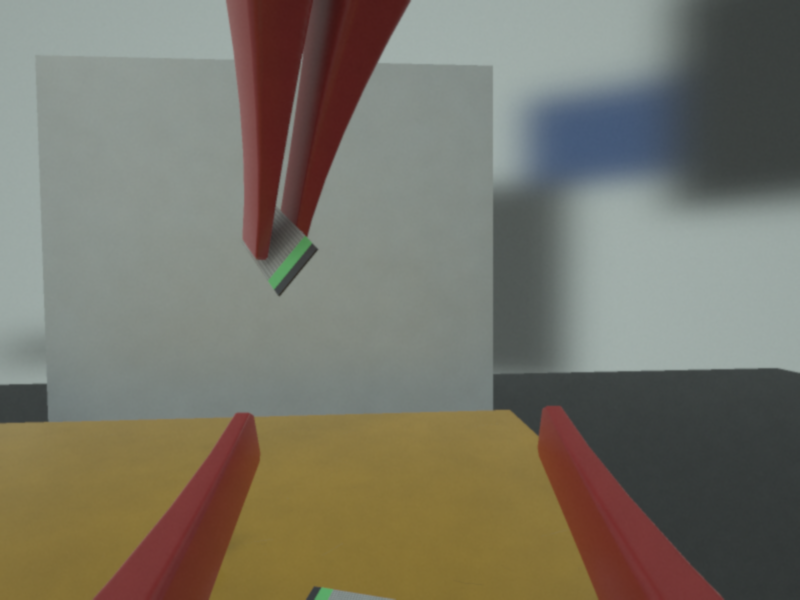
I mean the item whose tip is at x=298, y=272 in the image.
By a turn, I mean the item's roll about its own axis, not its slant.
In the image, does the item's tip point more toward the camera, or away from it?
toward
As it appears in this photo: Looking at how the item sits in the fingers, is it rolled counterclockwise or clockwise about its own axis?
clockwise
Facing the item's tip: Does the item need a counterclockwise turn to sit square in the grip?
yes
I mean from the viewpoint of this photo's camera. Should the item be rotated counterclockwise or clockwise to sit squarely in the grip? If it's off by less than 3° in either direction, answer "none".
counterclockwise
